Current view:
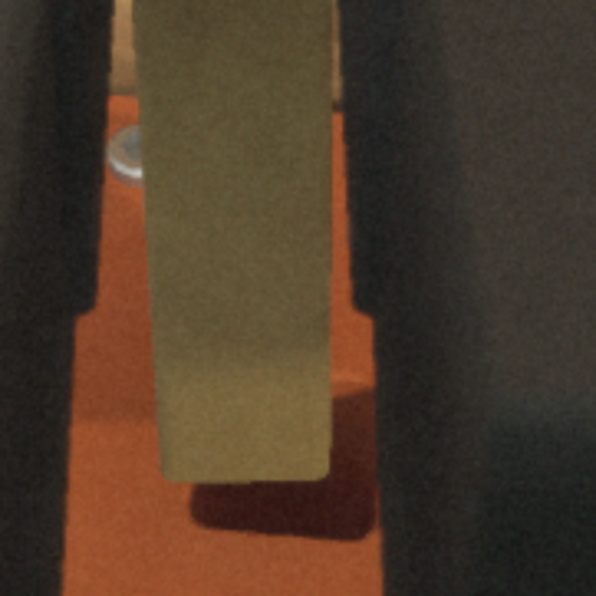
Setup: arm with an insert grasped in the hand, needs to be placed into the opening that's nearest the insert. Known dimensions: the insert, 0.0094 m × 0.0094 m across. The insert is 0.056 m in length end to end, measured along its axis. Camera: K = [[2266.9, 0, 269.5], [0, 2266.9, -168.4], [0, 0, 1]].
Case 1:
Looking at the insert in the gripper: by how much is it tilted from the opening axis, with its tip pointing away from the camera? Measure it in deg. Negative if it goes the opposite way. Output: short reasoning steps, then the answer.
If it were straight, the insert would be seen about 35° from end-on
It's seen about 39° from end-on
Its tail end leans 39 - 35 = 4° farther from the camera, so its tip points closer to the camera
Answer: -4
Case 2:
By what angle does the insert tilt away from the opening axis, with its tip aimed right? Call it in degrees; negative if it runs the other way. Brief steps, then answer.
Tip at (244, 412)
30 mm back along its center line: (234, 12)
If it were straight, that would be at (249, 39)
The difference has a component of 16.2 px left
At about 20.75 px/mm, that's 16.2 / 20.75 = 0.8 mm
Its tail end leans asin(0.8 / 30) = 2° that way, so its tip points right
Answer: 2
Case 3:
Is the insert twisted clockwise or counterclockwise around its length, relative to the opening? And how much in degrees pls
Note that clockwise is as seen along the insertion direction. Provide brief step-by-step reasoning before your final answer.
Across its tip, its midline runs from (161, 414) to (327, 411)
Matched to the opening, that would run from (162, 407) to (327, 418)
So it's rolled about 6° counterclockwise
Answer: 6 degrees counterclockwise
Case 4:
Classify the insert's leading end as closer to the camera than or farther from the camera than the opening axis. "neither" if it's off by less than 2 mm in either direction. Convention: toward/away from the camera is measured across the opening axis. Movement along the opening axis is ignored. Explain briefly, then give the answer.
Tip at (244, 412), opening at (287, 449)
Gap along the axis ≈ 3.7 mm
Pushed straight in, it lands at (244, 451)
Its miss has a component of 3.1 px closer to the camera
Scale that way ≈ 14.88 px/mm
Offset = 3.1 / 14.88 = 0.2 mm
Answer: neither
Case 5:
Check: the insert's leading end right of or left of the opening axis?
Left
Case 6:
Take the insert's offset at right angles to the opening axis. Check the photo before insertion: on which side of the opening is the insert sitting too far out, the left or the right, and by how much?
The left, 2.5 mm
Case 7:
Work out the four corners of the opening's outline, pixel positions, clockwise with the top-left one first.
(205, 364), (385, 380), (375, 539), (184, 522)
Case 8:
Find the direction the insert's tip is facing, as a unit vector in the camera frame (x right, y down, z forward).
[0.01, 0.80, 0.60]
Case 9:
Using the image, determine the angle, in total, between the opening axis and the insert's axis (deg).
4
